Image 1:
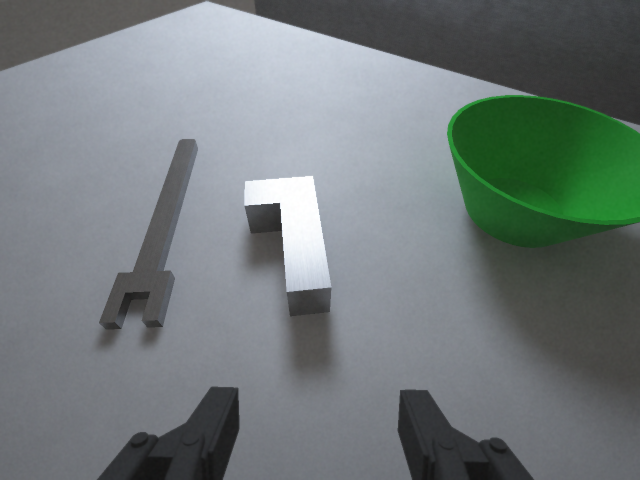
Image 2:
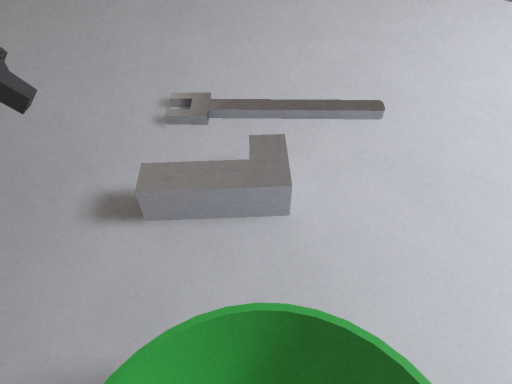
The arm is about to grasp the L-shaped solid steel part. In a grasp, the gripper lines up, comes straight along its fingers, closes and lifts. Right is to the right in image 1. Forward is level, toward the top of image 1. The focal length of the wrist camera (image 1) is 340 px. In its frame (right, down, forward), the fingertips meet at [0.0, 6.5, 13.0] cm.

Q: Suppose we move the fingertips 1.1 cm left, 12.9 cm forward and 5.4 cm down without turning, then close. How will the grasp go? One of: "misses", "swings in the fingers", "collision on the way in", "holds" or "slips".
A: holds

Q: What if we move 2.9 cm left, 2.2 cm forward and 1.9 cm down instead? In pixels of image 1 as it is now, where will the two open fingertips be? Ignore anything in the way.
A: [191, 366] and [321, 368]

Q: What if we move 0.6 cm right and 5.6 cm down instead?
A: [270, 435] and [389, 437]

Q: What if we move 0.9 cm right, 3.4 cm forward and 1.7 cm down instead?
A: [274, 341] and [401, 343]

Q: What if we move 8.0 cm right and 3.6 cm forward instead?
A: [427, 322] and [563, 324]
